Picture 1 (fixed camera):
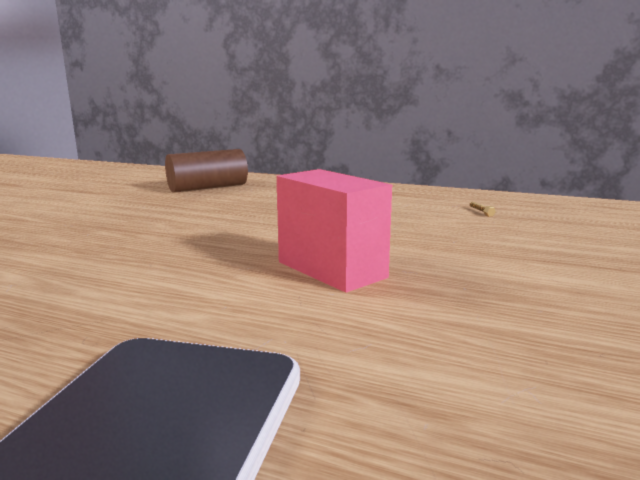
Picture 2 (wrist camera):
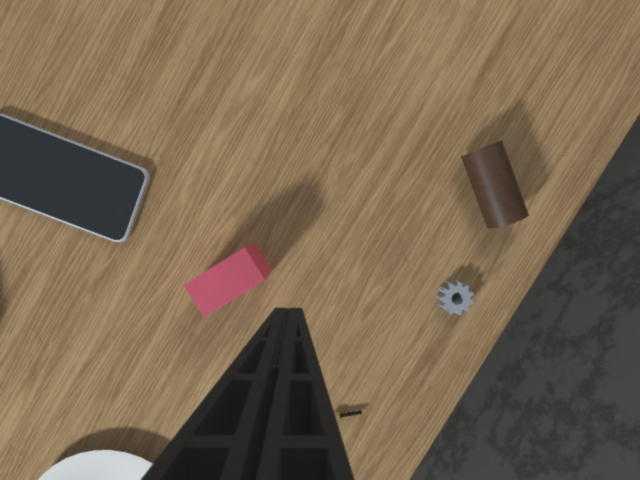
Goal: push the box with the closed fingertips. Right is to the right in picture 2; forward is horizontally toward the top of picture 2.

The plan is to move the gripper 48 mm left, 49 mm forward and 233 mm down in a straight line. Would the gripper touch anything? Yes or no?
Yes
